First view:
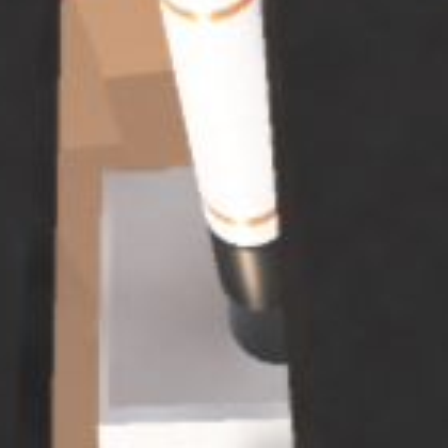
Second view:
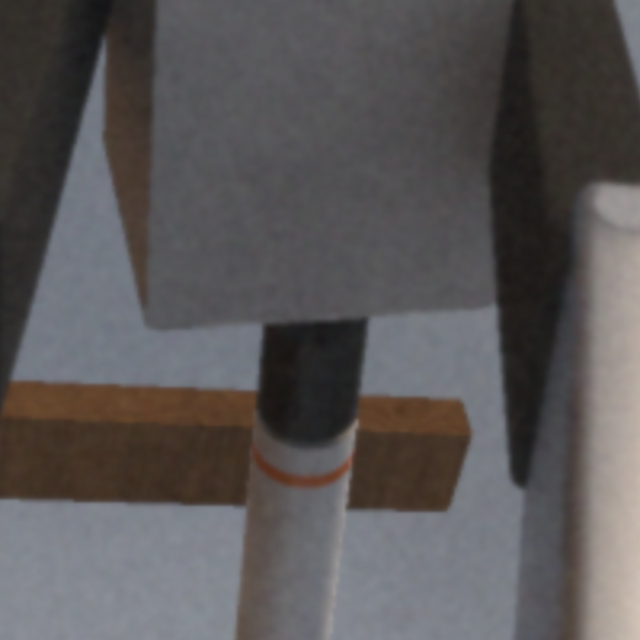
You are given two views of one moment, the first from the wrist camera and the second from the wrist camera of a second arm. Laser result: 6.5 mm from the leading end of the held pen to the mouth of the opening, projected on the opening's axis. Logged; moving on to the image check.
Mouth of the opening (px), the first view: (278,312)
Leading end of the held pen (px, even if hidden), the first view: (262,271)
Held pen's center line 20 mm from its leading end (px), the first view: (244,172)
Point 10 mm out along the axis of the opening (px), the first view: (279,264)
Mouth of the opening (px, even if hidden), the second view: (339,253)
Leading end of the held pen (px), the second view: (318,301)
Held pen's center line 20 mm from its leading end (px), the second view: (301,454)
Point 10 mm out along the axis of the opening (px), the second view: (332,342)
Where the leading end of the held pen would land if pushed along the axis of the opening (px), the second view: (322,243)
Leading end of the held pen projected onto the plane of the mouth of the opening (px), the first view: (261,302)
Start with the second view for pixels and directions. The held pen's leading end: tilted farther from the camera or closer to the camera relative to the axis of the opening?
Closer
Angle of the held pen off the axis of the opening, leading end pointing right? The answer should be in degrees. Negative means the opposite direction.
+1
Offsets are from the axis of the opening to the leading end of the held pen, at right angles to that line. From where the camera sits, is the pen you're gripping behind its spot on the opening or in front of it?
Behind
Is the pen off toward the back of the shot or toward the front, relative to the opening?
Toward the back
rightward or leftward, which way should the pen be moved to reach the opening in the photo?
rightward
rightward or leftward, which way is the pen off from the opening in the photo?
leftward
